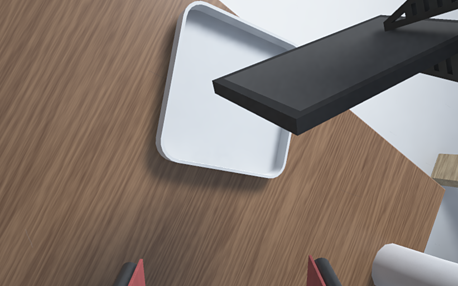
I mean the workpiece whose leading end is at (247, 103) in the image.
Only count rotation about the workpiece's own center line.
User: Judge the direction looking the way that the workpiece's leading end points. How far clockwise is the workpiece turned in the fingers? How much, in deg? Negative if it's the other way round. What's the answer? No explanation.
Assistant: -20
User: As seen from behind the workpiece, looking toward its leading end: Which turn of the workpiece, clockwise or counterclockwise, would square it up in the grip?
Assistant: clockwise
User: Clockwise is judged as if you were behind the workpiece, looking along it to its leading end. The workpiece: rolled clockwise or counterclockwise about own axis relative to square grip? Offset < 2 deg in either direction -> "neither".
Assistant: counterclockwise
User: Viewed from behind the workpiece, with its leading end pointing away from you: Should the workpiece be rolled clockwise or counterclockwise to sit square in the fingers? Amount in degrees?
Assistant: 20 deg clockwise
